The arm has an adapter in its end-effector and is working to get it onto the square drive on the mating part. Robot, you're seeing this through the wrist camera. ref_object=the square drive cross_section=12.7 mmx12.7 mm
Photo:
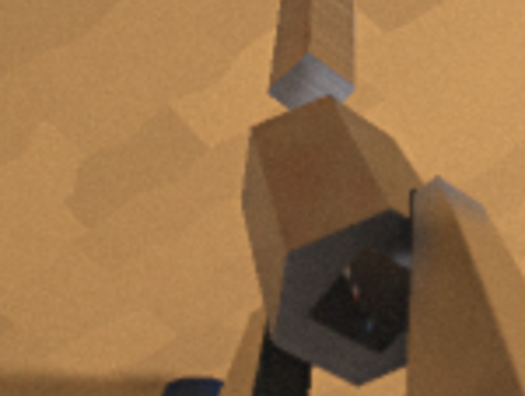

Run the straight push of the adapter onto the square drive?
No. Swing the adapter's tail end 10 degrees left and 13 degrees farther from the camera, pivoting on its leading end. Shift the adapter 2 mm left and 1 mm closer to the camera. Then push it straight on.
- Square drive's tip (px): (311, 90)
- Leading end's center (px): (316, 169)
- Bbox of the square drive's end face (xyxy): [265, 51, 357, 128]
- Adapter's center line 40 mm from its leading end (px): (365, 282)
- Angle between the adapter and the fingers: 22 degrees
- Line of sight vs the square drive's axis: 32 degrees
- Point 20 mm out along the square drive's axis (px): (307, 149)
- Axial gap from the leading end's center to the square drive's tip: 24 mm
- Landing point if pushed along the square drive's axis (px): (320, 96)
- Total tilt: 17 degrees
